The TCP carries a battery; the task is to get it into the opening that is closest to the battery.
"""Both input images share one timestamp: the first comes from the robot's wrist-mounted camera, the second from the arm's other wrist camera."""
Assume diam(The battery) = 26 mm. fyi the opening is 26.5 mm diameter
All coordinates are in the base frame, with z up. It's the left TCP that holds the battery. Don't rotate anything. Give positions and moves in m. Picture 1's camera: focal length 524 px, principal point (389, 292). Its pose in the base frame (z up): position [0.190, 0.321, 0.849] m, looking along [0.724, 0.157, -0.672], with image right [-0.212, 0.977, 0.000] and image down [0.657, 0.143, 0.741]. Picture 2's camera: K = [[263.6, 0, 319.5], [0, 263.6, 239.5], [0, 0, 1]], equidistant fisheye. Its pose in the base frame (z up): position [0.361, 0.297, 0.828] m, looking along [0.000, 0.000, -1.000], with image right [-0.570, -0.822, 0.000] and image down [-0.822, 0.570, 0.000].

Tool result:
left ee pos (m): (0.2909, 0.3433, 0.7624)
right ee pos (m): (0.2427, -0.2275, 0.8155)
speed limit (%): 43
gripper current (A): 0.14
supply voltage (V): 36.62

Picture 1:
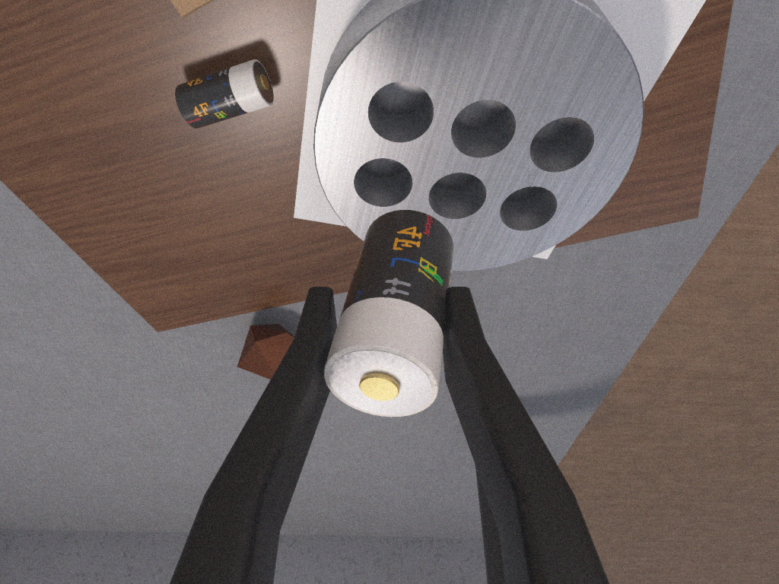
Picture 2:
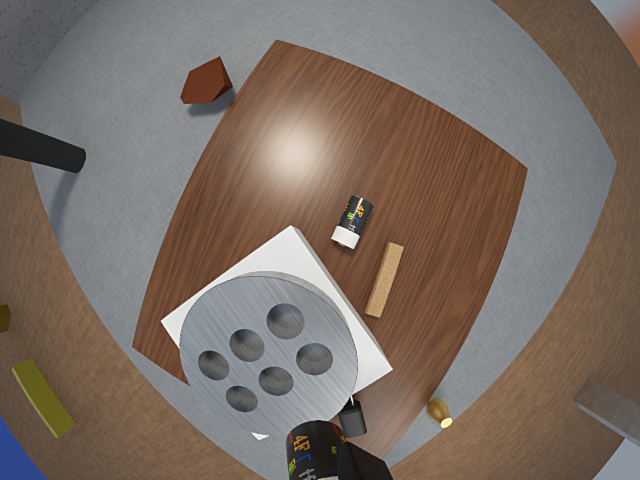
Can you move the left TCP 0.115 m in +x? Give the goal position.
(0.4059, 0.3433, 0.7624)
